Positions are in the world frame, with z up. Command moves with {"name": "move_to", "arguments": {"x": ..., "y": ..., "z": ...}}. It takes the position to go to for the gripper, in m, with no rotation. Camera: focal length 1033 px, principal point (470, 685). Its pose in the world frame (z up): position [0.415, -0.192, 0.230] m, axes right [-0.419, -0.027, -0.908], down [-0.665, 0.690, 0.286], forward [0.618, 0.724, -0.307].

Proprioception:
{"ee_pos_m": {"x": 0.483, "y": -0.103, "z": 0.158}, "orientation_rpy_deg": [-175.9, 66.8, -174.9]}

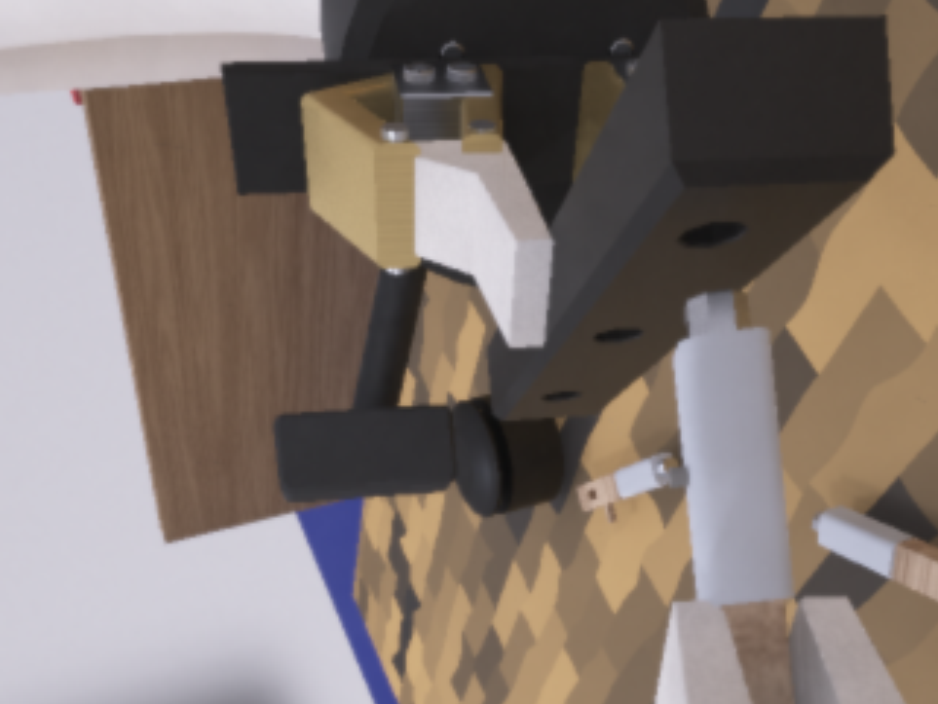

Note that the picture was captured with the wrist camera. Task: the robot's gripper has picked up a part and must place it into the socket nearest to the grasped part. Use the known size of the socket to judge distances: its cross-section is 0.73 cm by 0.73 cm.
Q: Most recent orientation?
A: [-175.9, 66.8, -174.9]
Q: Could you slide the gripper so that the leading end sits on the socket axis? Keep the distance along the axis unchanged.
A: {"name": "move_to", "arguments": {"x": 0.482, "y": -0.104, "z": 0.159}}
